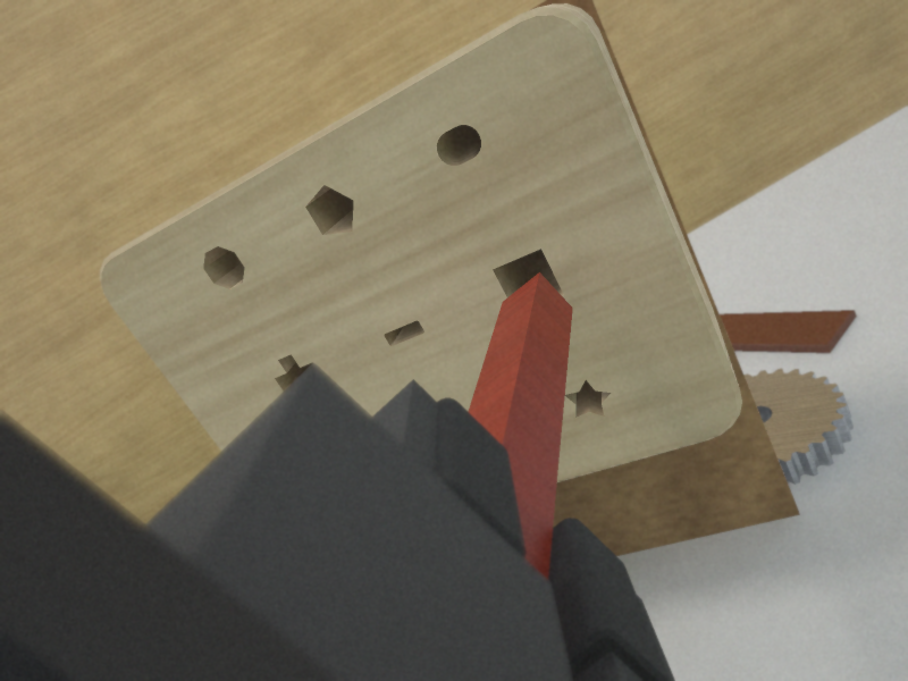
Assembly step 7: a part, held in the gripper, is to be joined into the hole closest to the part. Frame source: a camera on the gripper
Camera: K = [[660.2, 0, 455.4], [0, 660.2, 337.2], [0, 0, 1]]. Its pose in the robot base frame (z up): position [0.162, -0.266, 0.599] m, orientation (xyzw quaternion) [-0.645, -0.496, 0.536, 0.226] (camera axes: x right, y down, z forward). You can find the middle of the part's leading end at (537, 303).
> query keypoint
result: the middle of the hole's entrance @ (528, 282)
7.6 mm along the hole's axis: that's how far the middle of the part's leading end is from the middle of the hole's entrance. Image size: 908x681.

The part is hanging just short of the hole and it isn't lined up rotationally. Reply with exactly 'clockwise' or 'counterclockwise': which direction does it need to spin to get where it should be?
clockwise
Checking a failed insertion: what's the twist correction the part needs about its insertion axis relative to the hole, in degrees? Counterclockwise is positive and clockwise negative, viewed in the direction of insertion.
-16°
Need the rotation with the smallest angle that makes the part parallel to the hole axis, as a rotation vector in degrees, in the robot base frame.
[0, -1, 0]
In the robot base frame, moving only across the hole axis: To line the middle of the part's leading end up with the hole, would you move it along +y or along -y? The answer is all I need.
-y
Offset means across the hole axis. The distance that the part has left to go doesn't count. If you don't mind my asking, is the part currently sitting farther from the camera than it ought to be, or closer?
farther
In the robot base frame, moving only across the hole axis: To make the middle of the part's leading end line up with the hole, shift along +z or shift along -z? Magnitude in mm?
+z, 2 mm
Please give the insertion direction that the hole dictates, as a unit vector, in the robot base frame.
[-0.99, 0.15, 0.00]
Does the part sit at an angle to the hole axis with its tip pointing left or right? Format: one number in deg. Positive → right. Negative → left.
0
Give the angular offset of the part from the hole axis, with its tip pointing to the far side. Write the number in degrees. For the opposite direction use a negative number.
-1
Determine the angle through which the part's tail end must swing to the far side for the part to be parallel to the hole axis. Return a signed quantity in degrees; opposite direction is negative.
-1
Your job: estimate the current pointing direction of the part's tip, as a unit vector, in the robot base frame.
[-0.99, 0.15, 0.01]
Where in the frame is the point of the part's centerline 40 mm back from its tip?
(513, 423)
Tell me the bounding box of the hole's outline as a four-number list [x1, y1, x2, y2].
[492, 248, 564, 314]
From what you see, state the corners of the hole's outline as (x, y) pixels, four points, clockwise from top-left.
(492, 269), (541, 248), (564, 295), (515, 314)
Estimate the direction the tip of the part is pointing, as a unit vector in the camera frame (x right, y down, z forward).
[0.19, -0.46, 0.86]
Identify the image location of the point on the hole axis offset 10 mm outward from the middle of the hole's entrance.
(522, 302)
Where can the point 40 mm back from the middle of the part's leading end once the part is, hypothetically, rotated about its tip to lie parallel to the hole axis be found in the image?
(511, 420)
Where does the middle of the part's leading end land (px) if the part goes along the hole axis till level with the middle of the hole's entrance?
(541, 288)
